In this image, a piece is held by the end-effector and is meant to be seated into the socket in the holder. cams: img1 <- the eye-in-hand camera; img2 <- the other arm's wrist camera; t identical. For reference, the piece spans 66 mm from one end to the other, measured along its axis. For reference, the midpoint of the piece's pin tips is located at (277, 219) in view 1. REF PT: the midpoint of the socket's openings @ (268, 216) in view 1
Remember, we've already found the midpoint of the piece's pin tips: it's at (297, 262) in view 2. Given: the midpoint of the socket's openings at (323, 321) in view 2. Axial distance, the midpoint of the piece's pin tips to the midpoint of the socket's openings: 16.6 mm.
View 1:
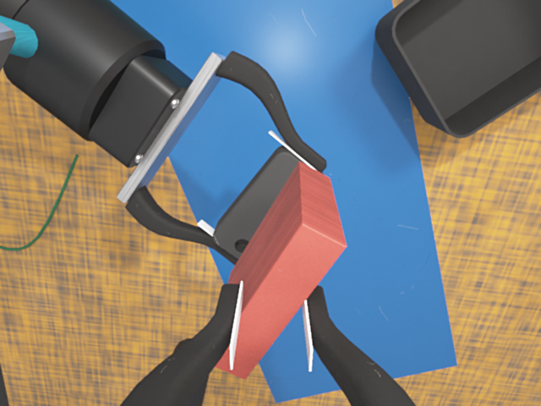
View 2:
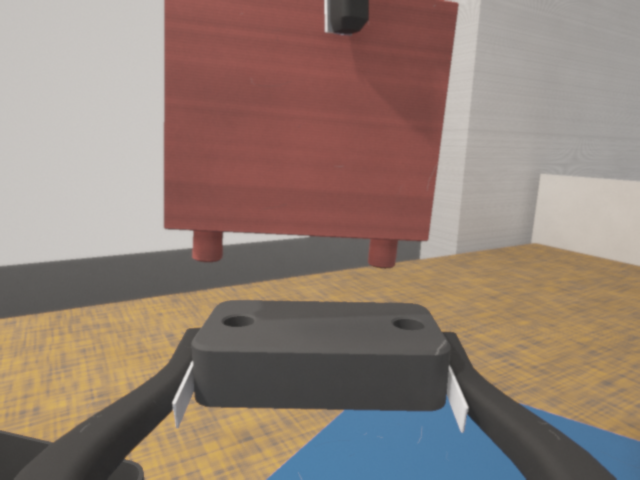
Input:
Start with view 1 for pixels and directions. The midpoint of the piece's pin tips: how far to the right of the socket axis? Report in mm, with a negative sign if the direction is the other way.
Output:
4.5
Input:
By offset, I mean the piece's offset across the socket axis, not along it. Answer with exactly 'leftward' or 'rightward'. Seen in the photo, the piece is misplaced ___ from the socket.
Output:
rightward
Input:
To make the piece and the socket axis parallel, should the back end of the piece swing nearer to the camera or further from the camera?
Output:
Nearer
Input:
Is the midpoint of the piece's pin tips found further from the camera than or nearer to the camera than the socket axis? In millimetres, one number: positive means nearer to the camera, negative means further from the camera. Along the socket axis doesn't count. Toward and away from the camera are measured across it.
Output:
5.8
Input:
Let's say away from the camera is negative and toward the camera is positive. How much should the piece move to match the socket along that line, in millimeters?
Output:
-5.8 mm
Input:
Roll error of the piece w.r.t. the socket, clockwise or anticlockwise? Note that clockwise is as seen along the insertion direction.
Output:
Anticlockwise
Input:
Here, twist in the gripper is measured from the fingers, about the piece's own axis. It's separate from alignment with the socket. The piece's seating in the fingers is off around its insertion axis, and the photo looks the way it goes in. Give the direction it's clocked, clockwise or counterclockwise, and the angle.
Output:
clockwise, 28°
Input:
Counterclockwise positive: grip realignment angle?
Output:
+28°
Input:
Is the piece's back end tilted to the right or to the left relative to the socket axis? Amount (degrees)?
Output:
1° left
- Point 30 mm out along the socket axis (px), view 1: (266, 242)
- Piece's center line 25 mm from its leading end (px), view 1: (275, 246)
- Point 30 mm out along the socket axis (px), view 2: (325, 213)
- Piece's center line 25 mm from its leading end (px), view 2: (303, 167)
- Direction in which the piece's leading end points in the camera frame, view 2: [-0.08, 0.97, 0.21]
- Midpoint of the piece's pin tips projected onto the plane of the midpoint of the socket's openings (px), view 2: (297, 320)
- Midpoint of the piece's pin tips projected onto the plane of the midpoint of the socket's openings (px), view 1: (278, 206)
